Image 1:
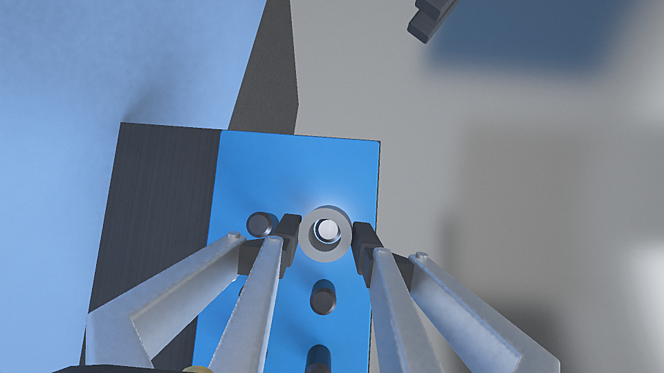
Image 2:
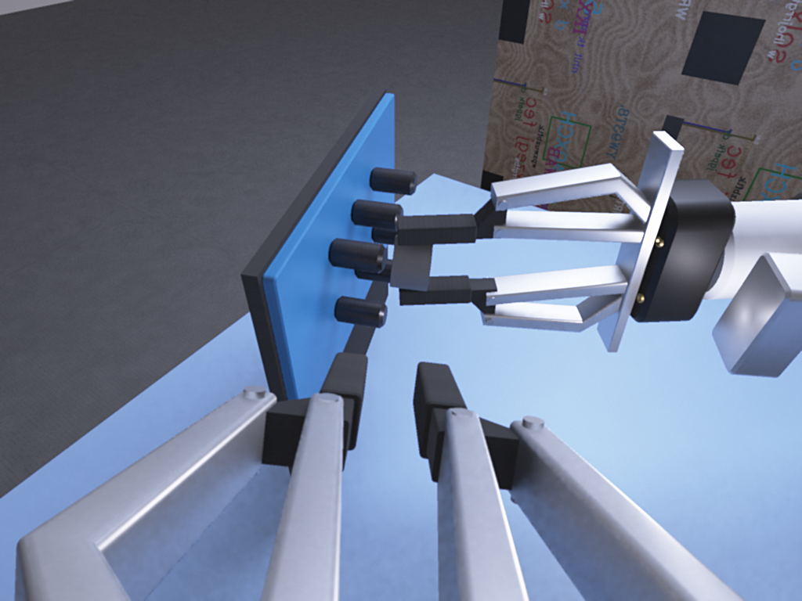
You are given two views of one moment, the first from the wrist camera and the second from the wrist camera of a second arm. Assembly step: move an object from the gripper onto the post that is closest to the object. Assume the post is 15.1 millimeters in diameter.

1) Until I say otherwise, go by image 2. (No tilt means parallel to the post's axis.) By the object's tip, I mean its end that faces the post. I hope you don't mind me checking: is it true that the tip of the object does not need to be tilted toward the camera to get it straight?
Yes
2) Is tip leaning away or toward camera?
toward
